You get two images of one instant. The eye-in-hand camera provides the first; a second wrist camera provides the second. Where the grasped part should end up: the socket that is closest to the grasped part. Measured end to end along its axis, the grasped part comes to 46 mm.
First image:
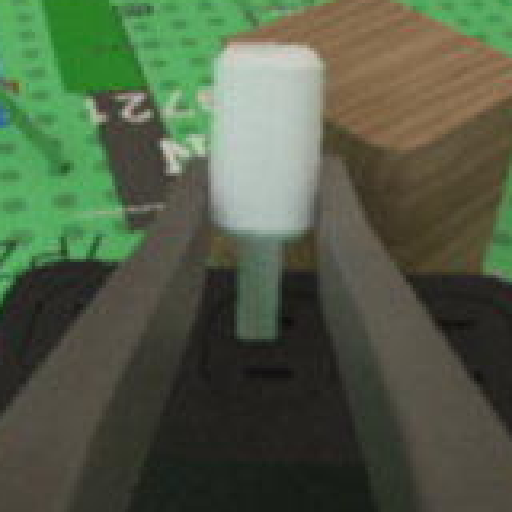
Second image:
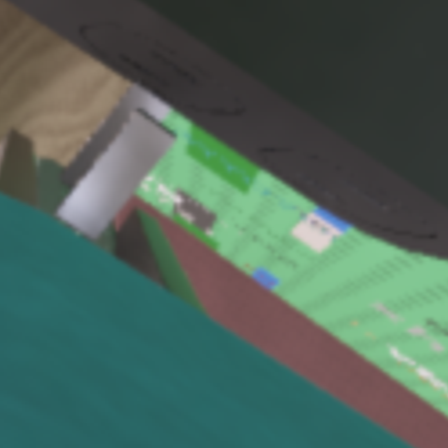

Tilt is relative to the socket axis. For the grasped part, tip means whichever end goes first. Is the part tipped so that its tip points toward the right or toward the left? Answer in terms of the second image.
Its tip points toward the right.
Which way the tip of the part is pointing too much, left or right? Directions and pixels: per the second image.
It points too much to the right.
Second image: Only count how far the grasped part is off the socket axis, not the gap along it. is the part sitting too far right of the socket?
yes
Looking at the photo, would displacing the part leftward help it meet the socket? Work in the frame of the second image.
Yes
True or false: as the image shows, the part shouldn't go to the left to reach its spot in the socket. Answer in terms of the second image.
False
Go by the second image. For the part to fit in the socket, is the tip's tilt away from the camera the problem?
No
